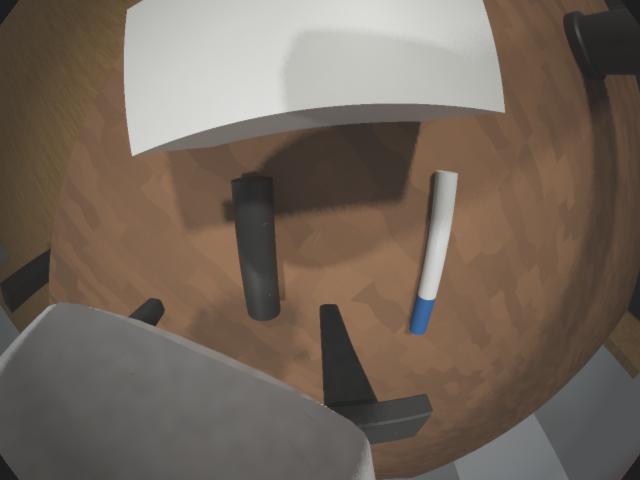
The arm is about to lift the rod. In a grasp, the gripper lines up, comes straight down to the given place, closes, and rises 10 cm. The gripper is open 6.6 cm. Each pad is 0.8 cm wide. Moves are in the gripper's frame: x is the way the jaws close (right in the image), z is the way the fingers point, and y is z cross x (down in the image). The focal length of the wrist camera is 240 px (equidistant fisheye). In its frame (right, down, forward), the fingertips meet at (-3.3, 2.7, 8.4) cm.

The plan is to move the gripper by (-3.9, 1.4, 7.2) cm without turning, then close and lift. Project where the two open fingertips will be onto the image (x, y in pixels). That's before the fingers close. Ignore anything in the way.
(174, 259) and (257, 259)

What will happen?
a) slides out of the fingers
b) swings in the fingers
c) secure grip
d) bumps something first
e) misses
d
